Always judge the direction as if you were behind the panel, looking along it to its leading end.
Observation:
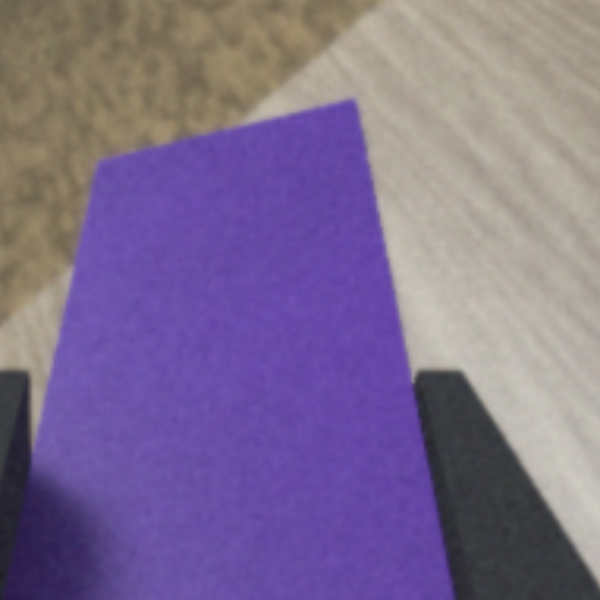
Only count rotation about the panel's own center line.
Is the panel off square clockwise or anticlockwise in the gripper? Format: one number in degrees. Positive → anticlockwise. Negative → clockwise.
+14

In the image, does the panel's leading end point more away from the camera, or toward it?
Away
